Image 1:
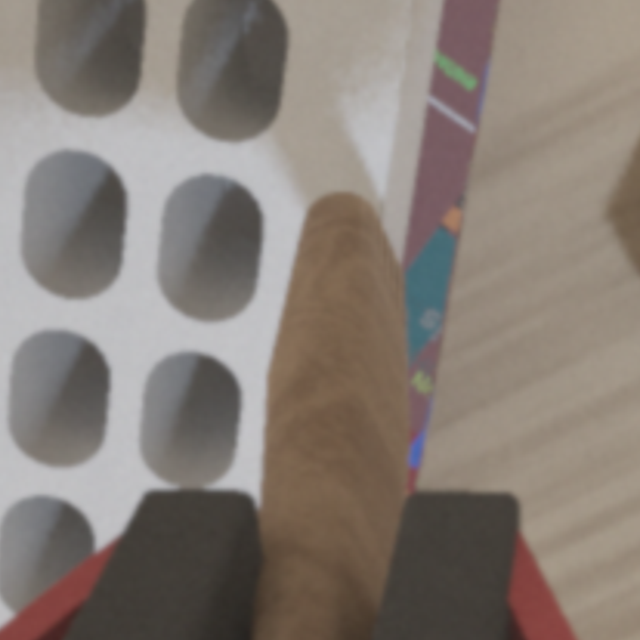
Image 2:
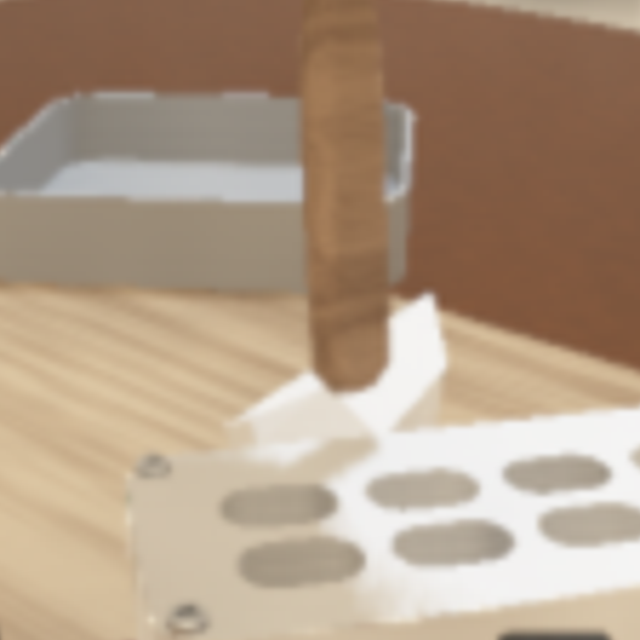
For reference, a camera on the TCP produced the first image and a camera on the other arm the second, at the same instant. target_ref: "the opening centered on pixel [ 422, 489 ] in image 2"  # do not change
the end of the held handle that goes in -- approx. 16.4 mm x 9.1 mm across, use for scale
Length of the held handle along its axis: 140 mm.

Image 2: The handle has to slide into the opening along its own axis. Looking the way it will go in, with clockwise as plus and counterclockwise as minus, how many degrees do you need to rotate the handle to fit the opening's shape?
+31°
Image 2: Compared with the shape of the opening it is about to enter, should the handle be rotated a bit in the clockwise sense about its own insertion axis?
Yes
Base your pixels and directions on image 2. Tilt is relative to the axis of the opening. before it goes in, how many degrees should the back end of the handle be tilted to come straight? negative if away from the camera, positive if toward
+7°
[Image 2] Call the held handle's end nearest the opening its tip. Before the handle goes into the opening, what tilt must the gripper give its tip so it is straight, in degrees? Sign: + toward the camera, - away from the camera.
-7°
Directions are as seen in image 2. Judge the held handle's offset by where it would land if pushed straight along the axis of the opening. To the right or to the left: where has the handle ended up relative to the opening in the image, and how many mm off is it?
To the left, 12.5 mm
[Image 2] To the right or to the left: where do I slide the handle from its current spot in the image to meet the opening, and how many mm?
To the right, 12.5 mm
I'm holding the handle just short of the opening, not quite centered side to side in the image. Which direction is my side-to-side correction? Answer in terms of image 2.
Rightward.
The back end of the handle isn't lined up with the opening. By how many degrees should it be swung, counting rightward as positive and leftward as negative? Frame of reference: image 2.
+4°
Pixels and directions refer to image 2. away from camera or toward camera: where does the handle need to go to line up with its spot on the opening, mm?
toward camera, 16.7 mm
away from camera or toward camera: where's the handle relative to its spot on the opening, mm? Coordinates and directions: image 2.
away from camera, 16.7 mm
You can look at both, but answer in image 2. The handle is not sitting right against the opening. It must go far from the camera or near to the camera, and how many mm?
Near to the camera, by 16.7 mm.
